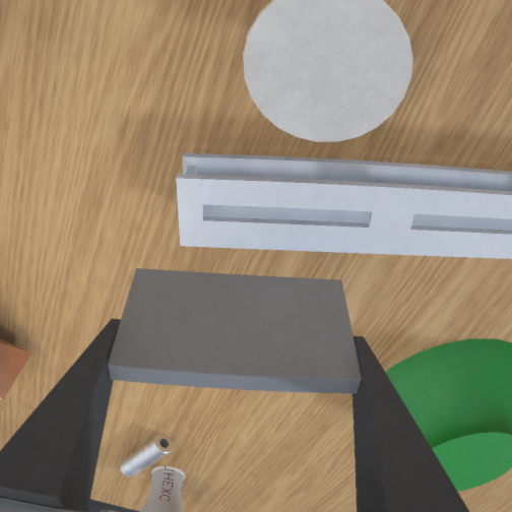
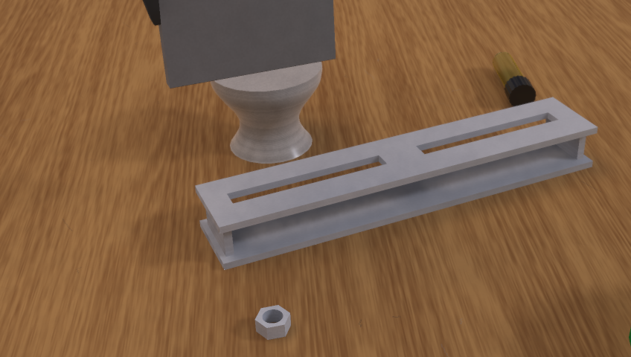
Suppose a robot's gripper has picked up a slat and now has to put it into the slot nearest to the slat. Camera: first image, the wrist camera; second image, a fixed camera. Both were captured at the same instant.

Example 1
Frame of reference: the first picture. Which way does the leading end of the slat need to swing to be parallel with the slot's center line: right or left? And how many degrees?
right, 1°

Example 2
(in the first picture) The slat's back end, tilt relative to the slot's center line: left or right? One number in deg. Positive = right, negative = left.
1

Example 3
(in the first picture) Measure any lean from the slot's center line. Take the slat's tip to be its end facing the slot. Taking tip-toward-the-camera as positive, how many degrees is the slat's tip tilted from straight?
-4 degrees

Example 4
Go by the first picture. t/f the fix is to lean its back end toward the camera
false

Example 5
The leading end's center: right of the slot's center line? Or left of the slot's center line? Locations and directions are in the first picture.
left

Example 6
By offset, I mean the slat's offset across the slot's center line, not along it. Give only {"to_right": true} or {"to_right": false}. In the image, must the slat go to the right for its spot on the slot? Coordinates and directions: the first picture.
{"to_right": true}

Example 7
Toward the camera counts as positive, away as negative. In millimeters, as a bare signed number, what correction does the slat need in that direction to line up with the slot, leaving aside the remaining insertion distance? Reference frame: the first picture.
-7.3

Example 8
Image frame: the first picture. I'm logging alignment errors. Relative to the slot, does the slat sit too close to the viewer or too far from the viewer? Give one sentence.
It sits too close to the viewer.

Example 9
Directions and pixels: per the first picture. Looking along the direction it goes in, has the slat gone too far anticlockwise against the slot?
No
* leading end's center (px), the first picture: [238, 281]
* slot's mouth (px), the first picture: [287, 216]
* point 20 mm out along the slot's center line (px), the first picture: [289, 251]
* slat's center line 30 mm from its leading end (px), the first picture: [235, 358]
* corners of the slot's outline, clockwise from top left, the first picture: [202, 204], [372, 211], [369, 227], [202, 220]
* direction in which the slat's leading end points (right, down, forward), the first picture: [0.05, -0.54, 0.84]
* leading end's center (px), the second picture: [253, 71]
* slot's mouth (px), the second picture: [308, 178]
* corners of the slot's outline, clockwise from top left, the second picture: [226, 193], [378, 155], [387, 163], [232, 203]
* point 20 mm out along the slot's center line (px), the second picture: [305, 129]
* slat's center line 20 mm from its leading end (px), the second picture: [247, 12]
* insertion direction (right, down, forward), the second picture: [0.04, 0.85, 0.53]
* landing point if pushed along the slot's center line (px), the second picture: [262, 179]
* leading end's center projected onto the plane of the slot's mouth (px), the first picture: [244, 198]

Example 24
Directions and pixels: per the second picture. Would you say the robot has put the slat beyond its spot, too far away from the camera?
Yes
